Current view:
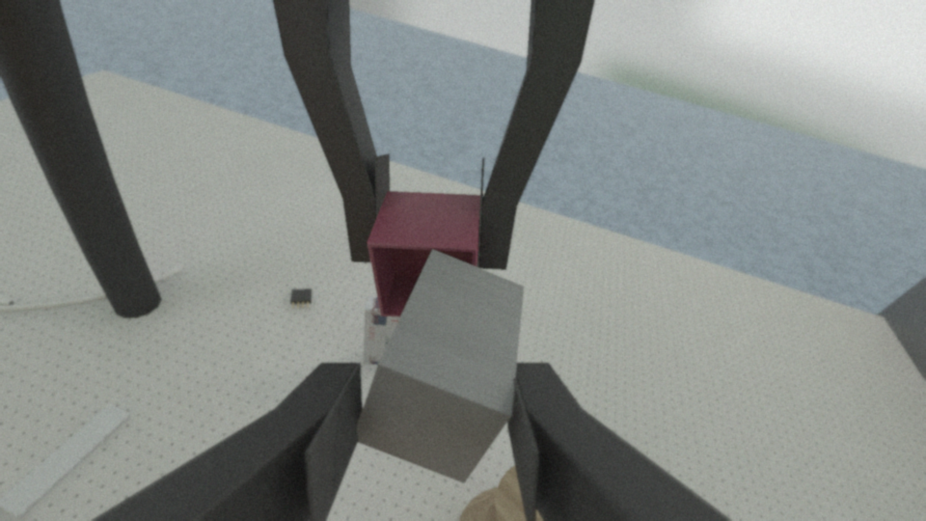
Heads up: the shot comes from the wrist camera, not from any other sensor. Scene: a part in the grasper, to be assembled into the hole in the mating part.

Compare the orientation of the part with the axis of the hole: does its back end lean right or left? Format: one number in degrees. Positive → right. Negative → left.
-7

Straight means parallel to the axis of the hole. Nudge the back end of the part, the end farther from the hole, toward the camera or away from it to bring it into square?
Away from it

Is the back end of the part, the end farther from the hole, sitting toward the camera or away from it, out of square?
Toward the camera

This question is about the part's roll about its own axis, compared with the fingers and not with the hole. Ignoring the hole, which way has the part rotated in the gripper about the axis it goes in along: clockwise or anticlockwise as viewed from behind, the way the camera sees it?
clockwise

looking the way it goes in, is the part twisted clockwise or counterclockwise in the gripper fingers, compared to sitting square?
clockwise

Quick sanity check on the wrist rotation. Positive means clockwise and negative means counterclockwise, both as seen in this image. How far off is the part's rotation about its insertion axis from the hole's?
18°

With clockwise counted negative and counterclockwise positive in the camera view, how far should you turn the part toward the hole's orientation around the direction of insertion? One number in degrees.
+18°

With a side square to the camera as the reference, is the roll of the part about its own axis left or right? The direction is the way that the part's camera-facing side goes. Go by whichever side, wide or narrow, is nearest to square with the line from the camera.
Right

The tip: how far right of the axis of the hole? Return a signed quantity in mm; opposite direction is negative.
12

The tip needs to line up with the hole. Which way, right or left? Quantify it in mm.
12 mm left

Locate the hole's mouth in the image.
(424, 285)

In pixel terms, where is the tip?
(462, 302)

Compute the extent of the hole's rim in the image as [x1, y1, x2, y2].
[371, 247, 472, 319]

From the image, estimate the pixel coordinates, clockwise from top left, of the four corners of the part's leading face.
(432, 249), (524, 286), (488, 350), (407, 317)

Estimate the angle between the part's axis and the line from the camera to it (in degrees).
39

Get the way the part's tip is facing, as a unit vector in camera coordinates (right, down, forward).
[0.18, -0.52, 0.83]

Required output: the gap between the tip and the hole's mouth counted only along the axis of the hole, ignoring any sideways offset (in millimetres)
6

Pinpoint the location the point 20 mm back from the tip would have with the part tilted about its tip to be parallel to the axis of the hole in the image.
(456, 357)

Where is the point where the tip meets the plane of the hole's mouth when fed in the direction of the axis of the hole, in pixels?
(463, 288)

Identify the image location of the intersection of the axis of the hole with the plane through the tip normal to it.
(421, 299)
